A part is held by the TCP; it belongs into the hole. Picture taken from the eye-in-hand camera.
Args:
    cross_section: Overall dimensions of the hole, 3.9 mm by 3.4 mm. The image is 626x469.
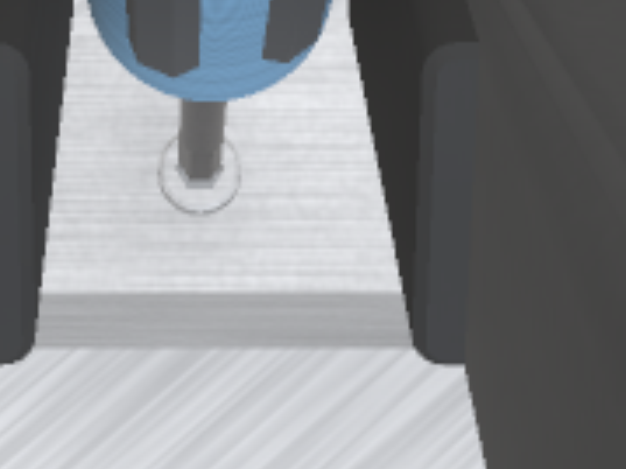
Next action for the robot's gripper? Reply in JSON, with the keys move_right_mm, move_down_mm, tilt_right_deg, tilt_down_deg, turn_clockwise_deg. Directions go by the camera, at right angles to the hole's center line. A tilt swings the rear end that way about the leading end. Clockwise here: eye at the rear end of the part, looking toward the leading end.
{"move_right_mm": 0.0, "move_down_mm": 0.0, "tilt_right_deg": 0, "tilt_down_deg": 0, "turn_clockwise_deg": 0}
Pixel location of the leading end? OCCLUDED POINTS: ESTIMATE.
(200, 162)
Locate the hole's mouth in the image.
(199, 167)
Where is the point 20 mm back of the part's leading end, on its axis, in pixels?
(203, 98)
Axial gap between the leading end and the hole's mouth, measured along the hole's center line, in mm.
Can't tell exactly when looking along the axis: probably 0 to 16 mm. A look from the side would settle it.
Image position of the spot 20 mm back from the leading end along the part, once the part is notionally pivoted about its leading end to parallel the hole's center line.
(203, 99)
